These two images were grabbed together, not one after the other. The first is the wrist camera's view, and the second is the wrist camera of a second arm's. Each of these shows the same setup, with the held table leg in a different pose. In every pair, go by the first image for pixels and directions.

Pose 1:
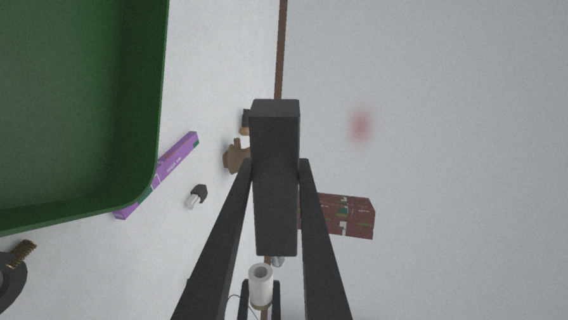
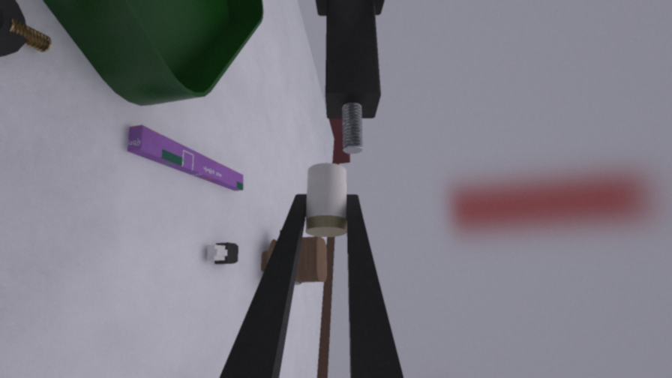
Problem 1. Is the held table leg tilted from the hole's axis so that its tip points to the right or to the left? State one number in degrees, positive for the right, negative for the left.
1
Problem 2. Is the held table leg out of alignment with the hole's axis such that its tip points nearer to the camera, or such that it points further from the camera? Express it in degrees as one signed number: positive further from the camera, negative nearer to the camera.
9
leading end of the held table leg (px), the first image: x=277, y=261
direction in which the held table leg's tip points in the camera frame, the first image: [0.00, 0.84, 0.54]

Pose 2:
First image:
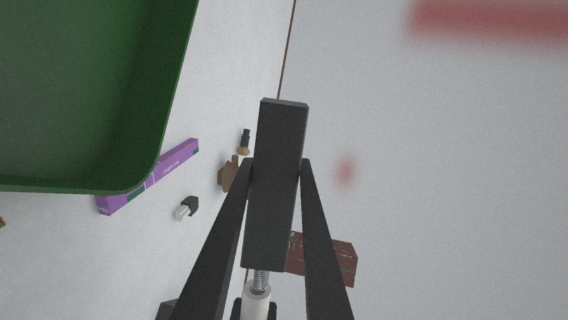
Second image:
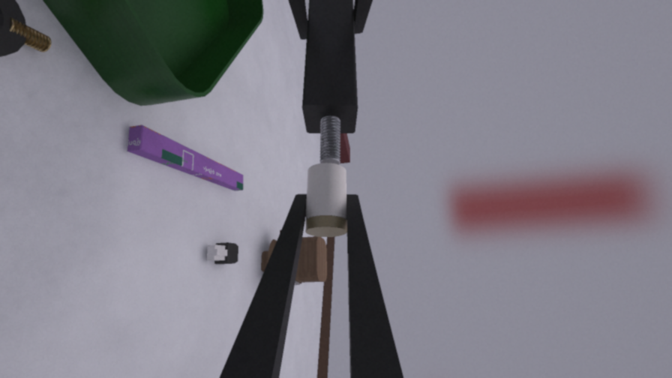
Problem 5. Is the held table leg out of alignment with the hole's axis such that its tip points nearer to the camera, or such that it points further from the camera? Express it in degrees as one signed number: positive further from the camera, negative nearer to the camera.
3
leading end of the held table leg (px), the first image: x=260, y=285
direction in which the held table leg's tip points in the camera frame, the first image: [-0.14, 0.94, 0.31]

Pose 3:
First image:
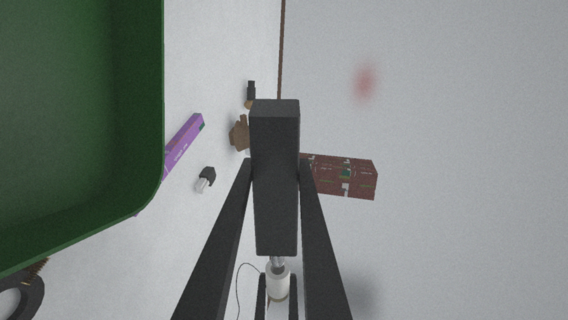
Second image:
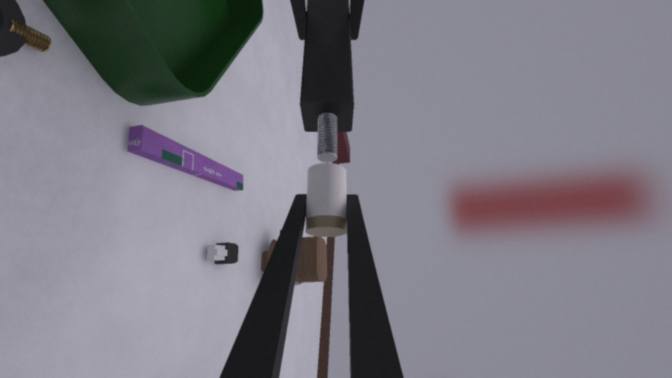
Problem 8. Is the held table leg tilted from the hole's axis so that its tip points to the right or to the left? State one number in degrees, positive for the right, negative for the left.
0
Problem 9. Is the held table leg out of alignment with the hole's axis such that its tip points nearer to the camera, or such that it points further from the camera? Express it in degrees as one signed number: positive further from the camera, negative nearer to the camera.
0
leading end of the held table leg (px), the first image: x=277, y=261
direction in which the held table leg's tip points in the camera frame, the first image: [0.00, 0.84, 0.54]

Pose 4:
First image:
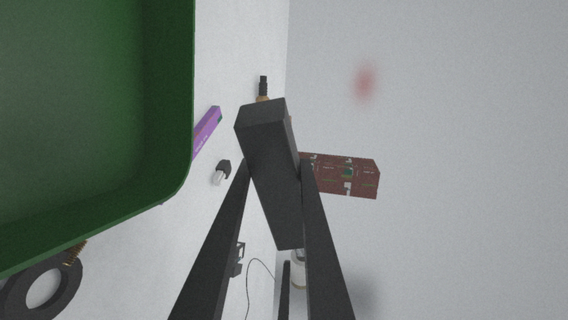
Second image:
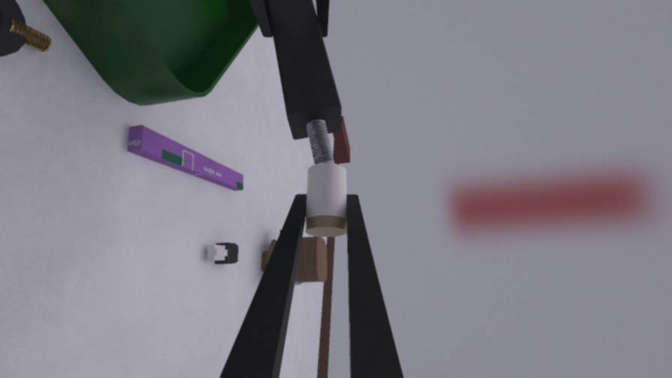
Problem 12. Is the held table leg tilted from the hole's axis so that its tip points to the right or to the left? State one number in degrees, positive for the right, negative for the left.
11
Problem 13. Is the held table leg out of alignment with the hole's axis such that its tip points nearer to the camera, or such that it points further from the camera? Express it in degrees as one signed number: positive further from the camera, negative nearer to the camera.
7
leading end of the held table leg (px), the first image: x=301, y=251
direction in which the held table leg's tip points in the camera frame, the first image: [0.21, 0.77, 0.60]

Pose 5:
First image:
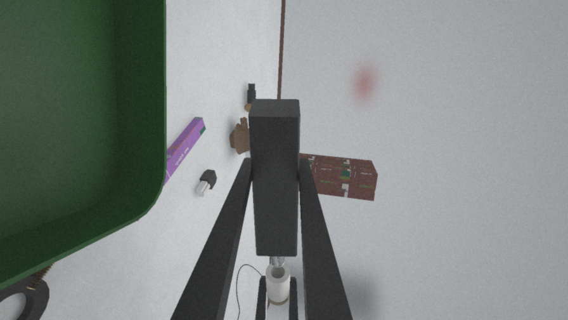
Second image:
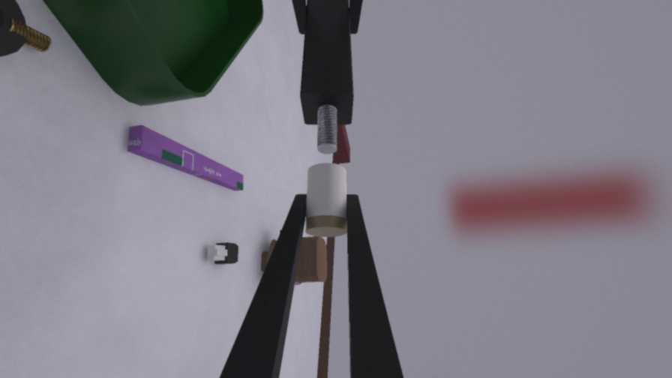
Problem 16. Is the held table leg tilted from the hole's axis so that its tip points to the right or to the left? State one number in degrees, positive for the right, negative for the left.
0
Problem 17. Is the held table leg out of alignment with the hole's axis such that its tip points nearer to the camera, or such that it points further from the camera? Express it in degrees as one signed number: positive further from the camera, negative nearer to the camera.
0
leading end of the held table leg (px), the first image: x=277, y=261
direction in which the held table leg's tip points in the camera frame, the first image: [0.00, 0.84, 0.54]

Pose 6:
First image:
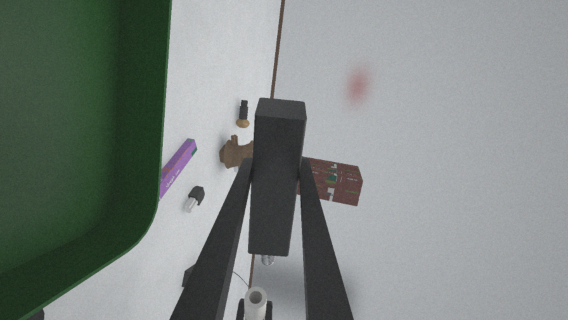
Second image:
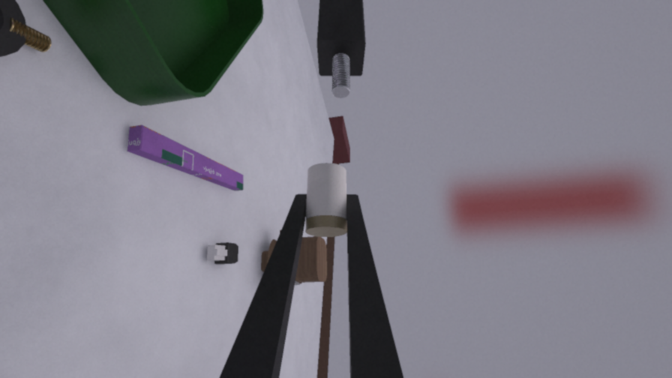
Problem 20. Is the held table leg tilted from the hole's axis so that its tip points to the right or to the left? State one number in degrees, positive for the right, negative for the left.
-1
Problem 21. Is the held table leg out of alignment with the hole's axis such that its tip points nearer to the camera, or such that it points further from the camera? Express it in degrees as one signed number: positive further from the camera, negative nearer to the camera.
0
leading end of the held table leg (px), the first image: x=267, y=260
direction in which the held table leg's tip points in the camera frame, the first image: [-0.09, 0.83, 0.54]
